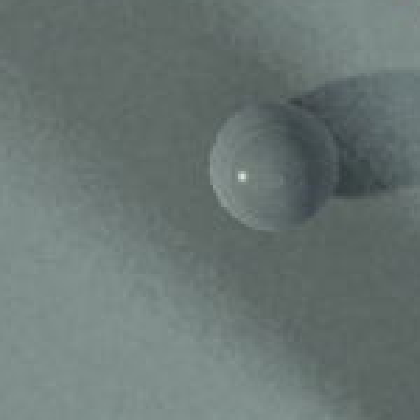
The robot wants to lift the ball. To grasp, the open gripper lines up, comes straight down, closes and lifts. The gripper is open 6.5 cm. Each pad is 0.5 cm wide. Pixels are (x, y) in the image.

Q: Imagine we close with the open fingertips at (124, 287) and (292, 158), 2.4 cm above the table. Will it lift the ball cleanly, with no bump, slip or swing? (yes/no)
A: no
